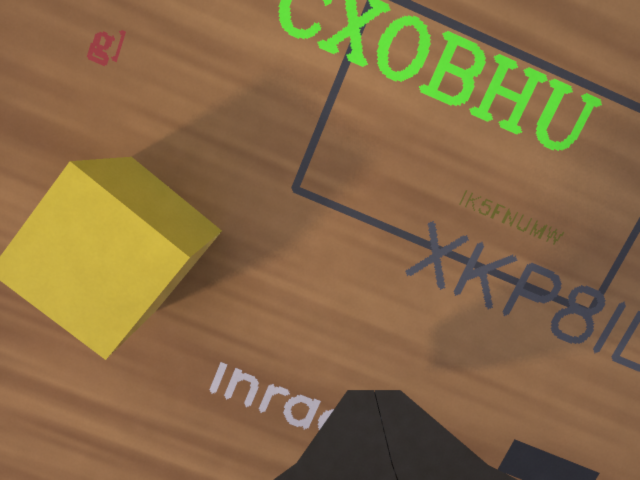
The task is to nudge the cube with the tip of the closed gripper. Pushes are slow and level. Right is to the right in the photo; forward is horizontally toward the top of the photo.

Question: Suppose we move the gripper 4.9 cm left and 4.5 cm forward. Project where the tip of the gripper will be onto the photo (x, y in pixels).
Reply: (142, 210)

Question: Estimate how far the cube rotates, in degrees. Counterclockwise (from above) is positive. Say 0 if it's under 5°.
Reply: 50
